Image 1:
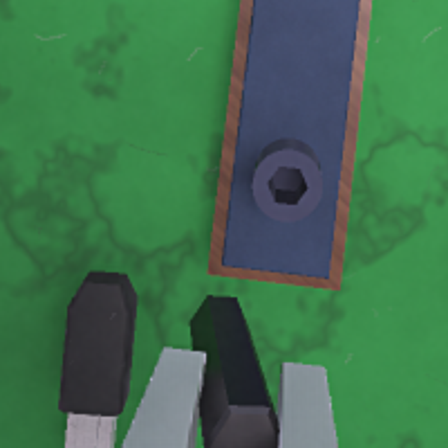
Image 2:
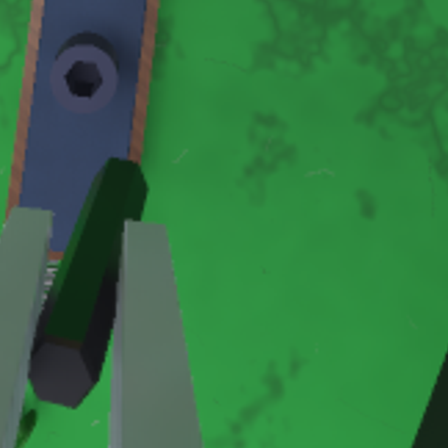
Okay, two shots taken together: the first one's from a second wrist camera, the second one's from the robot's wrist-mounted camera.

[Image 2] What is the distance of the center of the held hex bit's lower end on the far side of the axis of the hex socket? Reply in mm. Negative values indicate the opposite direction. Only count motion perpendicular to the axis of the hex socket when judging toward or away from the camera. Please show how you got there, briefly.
Image 2: tip at (122, 180), hex socket at (83, 79)
Image 1: tip at (218, 322), hex socket at (287, 185)
Let g be the gap along the axis, d the offset away from image 2's camera, and s the offset to the right in image 2
s ≈ 10.5 mm
In image 2 it looks 14.6 mm out along the axis: 0.31 g + 0.95 d - 0.08 s = 14.6
In image 1 it looks 21.1 mm out along the axis: 0.27 g - 0.96 d - 0.1 s = 21.1
Solving: g = 64.7 mm, d = -4.9 mm
=> -4.9

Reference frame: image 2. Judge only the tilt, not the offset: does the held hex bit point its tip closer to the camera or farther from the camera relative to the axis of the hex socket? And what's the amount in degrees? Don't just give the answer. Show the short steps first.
Tip at (122, 180)
30 mm back along its center line: (80, 308)
If it were straight, that would be at (118, 286)
The difference has a component of 29.3 px farther from the camera
At about 7.91 px/mm, that's 29.3 / 7.91 = 3.7 mm
Its rear end leans asin(3.7 / 30) = 7° that way, so its tip points closer to the camera
=> Closer, 7°

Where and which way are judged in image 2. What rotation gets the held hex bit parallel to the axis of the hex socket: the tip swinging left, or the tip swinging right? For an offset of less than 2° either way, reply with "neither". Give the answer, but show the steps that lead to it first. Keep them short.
Tip at (122, 180)
30 mm back along its center line: (80, 308)
If it were straight, that would be at (118, 286)
The difference has a component of 34.8 px left
At about 7.58 px/mm, that's 34.8 / 7.58 = 4.6 mm
Its rear end leans asin(4.6 / 30) = 9° that way, so its tip points right
=> Left

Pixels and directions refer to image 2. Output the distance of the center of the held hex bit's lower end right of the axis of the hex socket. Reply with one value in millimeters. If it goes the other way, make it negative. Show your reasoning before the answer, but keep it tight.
Tip at (122, 180), hex socket at (83, 79)
Gap along the axis ≈ 64.3 mm
Pushed straight in, it lands at (126, 65)
Its miss has a component of 40.4 px right
Scale that way ≈ 3.86 px/mm
Offset = 40.4 / 3.86 = 10.5 mm
=> 10.5

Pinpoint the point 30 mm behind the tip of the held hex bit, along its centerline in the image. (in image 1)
(236, 405)

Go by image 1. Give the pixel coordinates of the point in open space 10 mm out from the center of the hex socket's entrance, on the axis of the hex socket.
(287, 198)

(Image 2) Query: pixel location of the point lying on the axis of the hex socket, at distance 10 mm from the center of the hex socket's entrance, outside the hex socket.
(80, 92)

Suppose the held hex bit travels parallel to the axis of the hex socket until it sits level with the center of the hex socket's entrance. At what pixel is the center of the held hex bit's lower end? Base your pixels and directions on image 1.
(243, 200)
